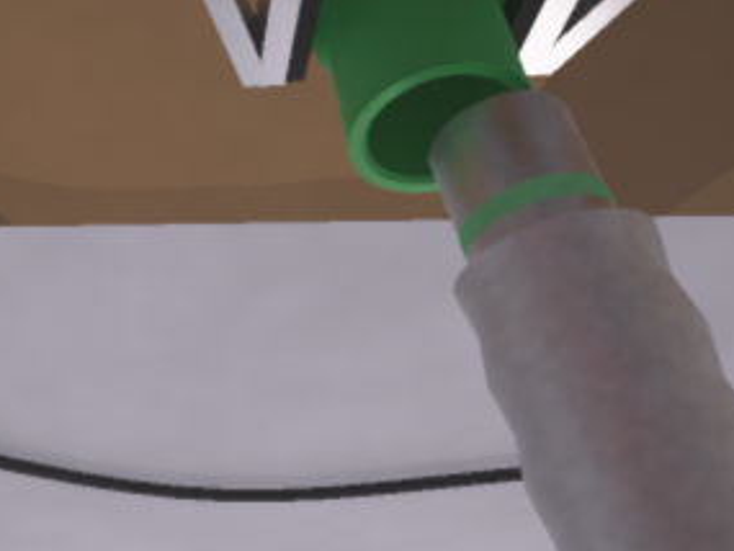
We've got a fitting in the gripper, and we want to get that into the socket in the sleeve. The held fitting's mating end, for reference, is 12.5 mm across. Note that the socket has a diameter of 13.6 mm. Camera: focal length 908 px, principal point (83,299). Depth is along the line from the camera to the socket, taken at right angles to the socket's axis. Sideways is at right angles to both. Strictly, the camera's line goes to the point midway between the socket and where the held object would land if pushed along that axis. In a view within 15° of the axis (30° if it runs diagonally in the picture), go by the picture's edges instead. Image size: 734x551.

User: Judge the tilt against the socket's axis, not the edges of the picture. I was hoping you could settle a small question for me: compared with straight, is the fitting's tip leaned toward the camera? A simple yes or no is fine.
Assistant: Yes

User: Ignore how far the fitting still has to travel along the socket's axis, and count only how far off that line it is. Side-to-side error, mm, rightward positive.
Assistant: 4.4 mm

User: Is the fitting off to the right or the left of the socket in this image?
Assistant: The right

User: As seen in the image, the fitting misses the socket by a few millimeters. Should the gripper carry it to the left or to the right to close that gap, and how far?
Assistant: To the left, 4.4 mm

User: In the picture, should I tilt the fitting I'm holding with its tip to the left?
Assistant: No

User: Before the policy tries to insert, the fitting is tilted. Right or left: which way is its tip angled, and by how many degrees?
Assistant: Left, 3 degrees
